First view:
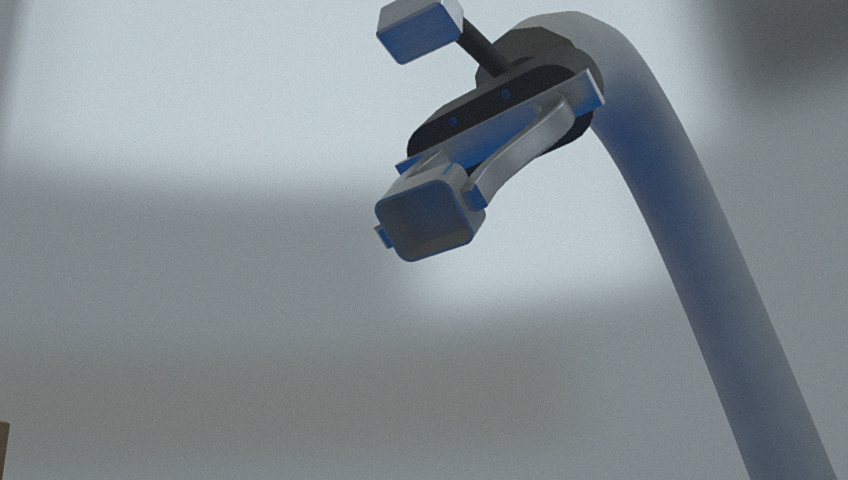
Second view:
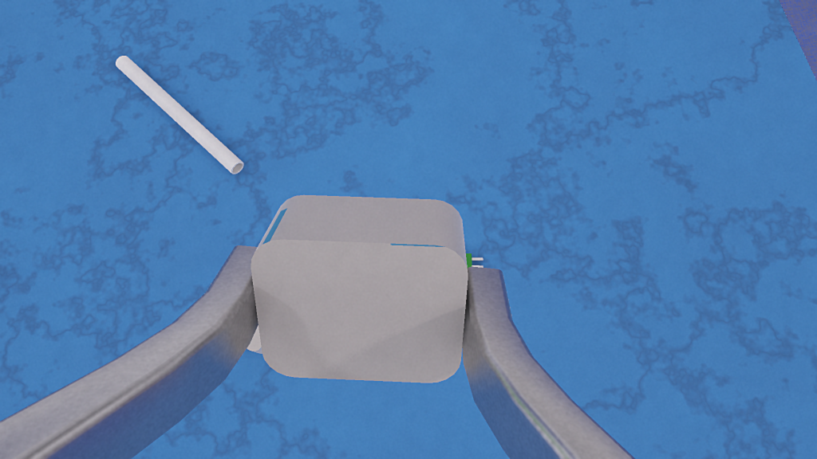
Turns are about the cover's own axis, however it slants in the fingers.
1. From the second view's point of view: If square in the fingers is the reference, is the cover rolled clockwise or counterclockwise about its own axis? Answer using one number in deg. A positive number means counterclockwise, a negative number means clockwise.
3.6
